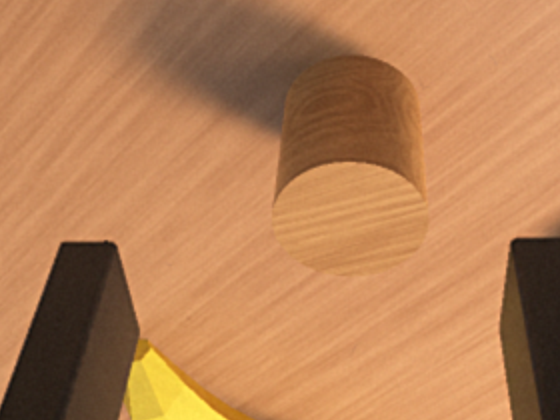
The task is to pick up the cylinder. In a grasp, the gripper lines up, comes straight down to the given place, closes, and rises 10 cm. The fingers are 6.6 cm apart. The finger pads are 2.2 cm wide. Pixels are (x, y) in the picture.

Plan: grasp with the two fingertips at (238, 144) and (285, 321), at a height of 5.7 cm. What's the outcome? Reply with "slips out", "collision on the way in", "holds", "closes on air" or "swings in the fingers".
closes on air
